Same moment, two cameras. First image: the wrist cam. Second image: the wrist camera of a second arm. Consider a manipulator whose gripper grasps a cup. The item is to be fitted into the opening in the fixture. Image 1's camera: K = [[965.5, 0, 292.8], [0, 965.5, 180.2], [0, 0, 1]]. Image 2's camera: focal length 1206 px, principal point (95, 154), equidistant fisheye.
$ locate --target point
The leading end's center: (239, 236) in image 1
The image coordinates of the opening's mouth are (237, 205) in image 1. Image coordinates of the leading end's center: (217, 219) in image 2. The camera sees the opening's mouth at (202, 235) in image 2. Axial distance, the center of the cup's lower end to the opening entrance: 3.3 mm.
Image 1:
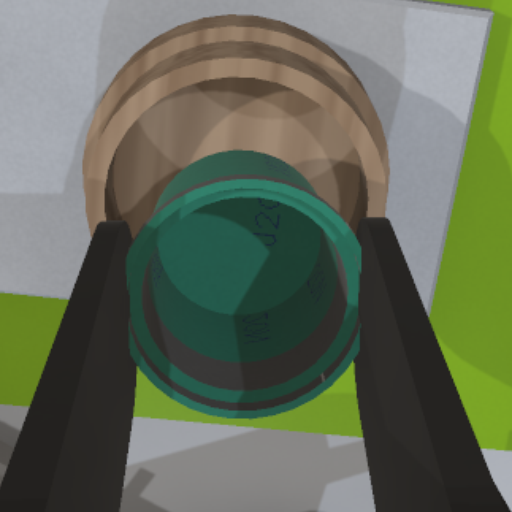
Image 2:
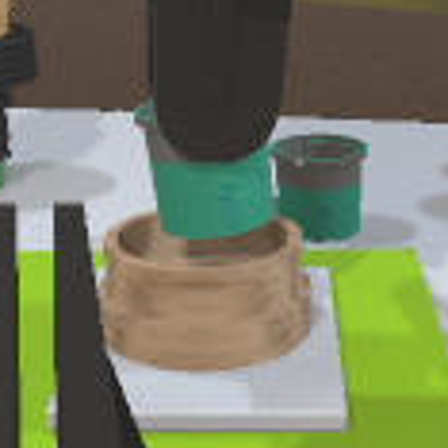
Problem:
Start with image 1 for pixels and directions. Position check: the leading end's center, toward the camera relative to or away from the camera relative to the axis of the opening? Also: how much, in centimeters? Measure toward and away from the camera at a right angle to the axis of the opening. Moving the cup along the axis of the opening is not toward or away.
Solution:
away, 0.3 cm
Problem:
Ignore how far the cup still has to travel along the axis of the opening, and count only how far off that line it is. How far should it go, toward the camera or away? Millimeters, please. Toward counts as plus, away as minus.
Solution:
+3 mm
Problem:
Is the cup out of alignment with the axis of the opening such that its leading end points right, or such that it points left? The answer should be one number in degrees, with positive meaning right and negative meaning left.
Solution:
-2
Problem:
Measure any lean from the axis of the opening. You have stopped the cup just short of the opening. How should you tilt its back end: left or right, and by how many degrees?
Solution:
Left, 2°
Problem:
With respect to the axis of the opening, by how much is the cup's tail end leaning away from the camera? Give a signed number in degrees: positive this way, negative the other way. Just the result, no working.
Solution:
-6
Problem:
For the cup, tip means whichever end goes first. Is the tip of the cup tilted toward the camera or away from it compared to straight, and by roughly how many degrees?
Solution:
Away from the camera, 6°
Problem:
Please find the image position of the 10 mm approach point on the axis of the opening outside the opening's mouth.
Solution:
(237, 234)
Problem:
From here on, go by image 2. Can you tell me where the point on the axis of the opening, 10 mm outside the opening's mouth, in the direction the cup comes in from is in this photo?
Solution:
(201, 188)
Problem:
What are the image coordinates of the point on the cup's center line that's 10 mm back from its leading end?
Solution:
(211, 172)
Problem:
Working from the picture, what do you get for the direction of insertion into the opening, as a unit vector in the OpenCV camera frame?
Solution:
[0.05, 0.96, 0.26]
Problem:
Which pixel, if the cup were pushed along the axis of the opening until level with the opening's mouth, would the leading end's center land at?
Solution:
(218, 234)
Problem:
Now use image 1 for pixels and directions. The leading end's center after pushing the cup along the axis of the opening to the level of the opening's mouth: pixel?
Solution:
(239, 226)
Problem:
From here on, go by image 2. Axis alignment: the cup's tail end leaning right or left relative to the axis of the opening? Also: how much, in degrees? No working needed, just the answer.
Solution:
left, 6°
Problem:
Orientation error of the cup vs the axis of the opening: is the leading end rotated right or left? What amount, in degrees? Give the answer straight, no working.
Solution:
right, 6°
